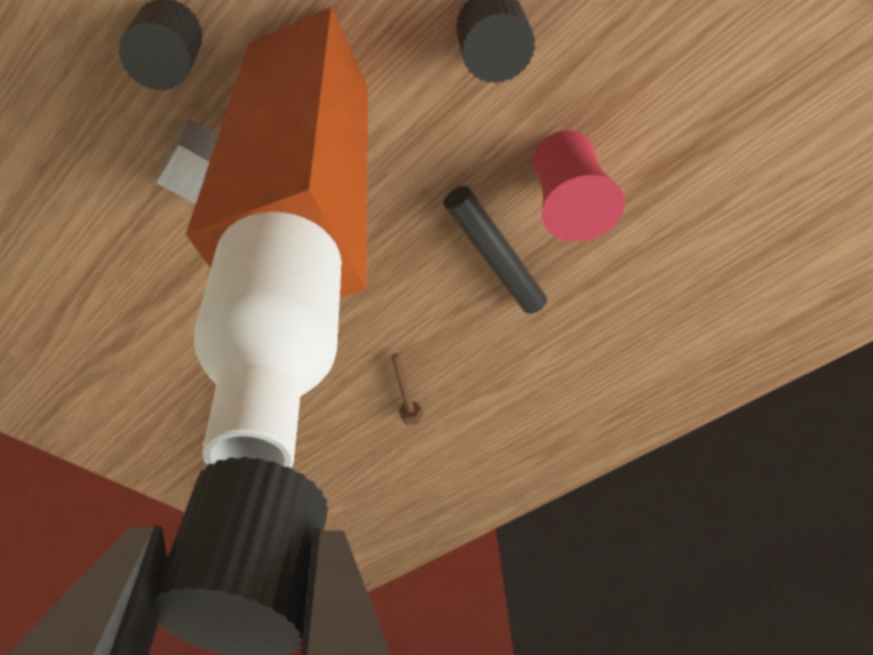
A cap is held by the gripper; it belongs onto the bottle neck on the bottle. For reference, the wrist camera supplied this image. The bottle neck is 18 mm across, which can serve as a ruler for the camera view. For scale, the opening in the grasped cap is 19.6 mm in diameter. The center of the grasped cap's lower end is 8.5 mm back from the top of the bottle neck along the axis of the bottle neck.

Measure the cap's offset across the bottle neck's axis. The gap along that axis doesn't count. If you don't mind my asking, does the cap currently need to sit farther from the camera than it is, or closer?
farther
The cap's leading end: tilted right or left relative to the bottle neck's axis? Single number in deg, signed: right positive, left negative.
+8
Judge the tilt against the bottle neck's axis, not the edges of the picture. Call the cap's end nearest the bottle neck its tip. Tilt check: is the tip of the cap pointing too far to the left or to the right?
right
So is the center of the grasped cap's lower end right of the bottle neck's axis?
Yes
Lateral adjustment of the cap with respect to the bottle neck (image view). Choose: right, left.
Left
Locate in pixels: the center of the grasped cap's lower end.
[262, 497]
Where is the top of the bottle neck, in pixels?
[247, 458]
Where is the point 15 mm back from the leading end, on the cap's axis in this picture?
[240, 574]
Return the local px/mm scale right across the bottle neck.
5.1
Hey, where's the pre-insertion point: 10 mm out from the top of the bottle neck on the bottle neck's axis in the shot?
[240, 504]
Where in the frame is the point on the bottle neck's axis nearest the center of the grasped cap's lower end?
[241, 497]
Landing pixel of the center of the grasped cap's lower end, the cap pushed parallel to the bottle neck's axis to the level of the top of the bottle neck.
[267, 458]
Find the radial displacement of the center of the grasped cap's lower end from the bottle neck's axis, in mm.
3.9
